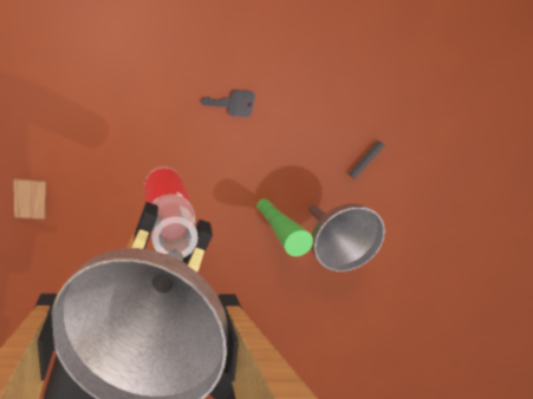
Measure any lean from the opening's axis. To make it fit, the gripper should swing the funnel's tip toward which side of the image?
Left
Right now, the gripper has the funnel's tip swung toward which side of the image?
Right
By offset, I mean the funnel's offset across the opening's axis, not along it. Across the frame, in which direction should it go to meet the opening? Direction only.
right
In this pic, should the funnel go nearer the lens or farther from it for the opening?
Nearer
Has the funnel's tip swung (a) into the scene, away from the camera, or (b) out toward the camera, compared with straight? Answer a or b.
a
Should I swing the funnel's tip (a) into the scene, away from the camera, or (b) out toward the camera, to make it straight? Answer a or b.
b
